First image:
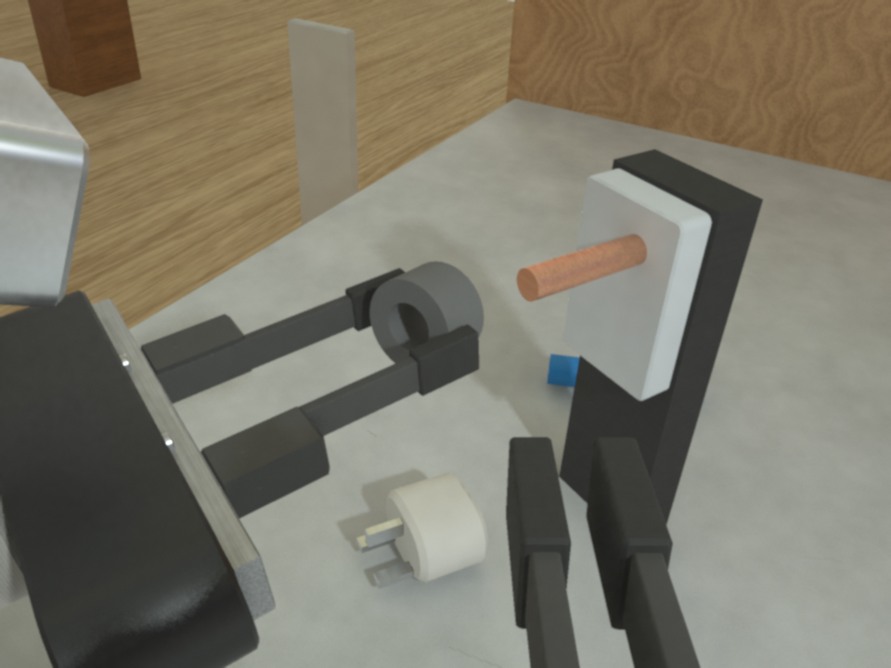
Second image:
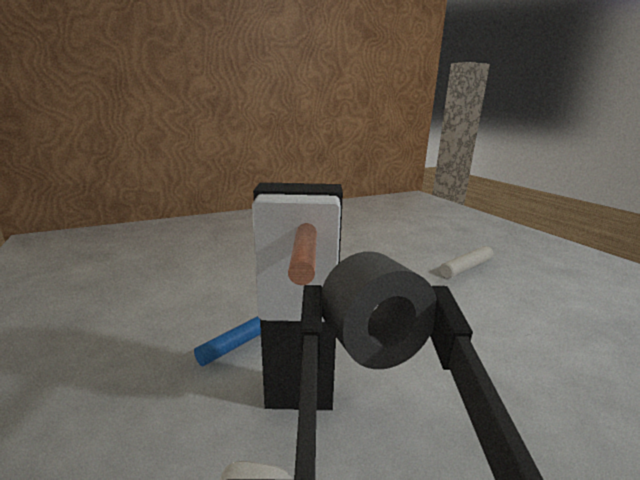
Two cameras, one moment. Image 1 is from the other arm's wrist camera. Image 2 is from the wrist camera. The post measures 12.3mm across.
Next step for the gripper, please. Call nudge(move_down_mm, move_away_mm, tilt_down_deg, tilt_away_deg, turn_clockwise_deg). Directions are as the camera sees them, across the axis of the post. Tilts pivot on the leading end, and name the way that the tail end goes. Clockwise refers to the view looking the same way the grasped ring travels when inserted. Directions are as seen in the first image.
nudge(1.6, 28.5, -8, 20, 0)
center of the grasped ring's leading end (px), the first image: (444, 306)
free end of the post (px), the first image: (527, 284)
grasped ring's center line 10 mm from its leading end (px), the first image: (423, 318)
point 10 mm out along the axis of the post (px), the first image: (504, 292)
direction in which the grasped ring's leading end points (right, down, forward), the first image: [0.58, -0.35, 0.73]
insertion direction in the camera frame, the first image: [0.83, -0.29, 0.47]
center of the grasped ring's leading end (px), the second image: (362, 295)
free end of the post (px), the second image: (301, 273)
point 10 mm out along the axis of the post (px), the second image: (300, 284)
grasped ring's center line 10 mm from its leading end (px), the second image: (378, 309)
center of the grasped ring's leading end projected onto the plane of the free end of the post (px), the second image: (350, 235)
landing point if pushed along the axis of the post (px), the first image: (574, 264)
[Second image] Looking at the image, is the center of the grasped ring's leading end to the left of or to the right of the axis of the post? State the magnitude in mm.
22.0 mm right
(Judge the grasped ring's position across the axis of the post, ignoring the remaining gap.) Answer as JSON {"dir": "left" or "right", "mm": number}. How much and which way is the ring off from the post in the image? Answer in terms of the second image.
{"dir": "right", "mm": 22.0}
